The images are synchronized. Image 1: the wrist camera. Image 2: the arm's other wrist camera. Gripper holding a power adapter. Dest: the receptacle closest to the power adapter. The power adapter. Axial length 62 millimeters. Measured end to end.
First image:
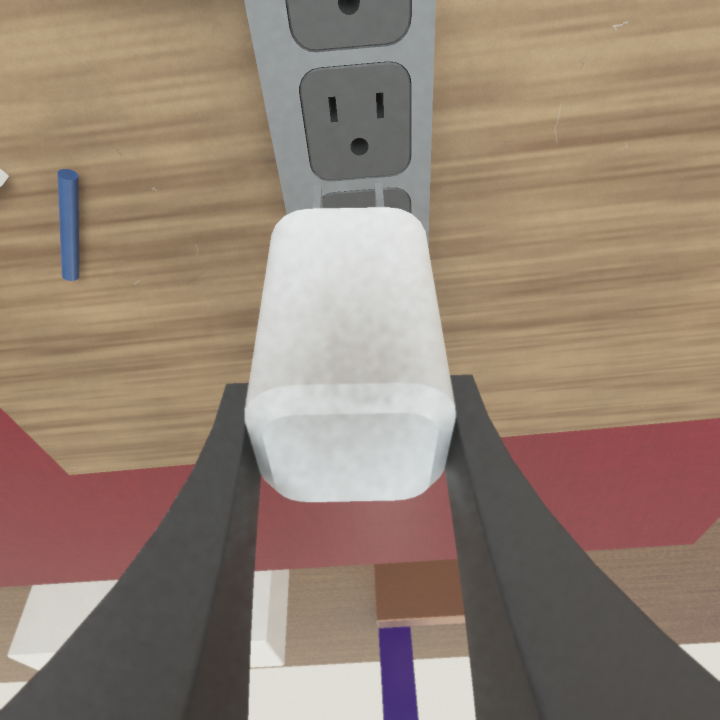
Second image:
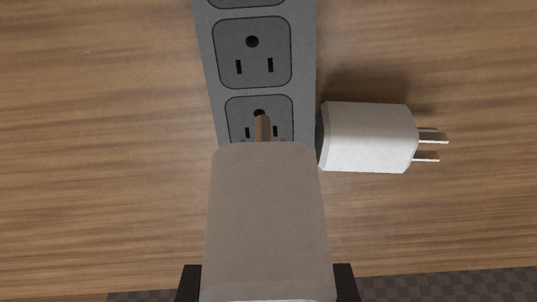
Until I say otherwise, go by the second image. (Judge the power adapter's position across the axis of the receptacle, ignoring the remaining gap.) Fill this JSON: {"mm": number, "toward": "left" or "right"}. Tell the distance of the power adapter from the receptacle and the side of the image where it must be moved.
{"mm": 3, "toward": "left"}

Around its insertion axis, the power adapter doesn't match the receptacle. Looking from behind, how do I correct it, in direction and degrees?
Counter-clockwise by 3°

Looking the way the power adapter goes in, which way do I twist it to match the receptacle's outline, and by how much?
Counterclockwise, 3°
